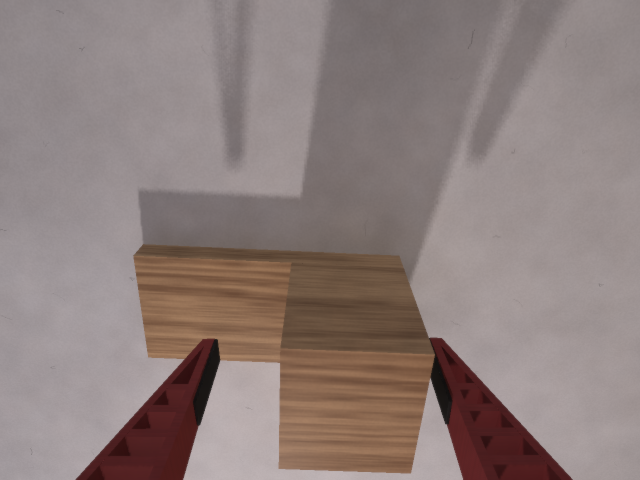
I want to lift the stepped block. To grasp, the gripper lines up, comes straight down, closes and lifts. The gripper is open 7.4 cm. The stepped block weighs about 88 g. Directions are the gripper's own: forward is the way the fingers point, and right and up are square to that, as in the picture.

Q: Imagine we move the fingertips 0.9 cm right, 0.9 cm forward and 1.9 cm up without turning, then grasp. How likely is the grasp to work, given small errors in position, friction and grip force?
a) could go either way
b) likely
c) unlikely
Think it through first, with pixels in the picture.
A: Open fingertips: [243, 289] and [449, 288]
Their height above the table: 1.9 cm
Way in: clear.
The fingers overlap it by 4.0 cm from their tips.
Width at the pads: 4.2 cm
Once gripped, the pads press on it head-on.
Weight: about 88 g
Center of mass: [319, 341], 2.5 cm horizontally from the middle of where it's gripped
The pads can hold that.
Answer: b

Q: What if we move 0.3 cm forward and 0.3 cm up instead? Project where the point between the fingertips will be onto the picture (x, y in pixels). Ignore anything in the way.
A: [322, 335]

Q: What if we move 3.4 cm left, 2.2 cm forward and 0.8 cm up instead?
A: [235, 298]
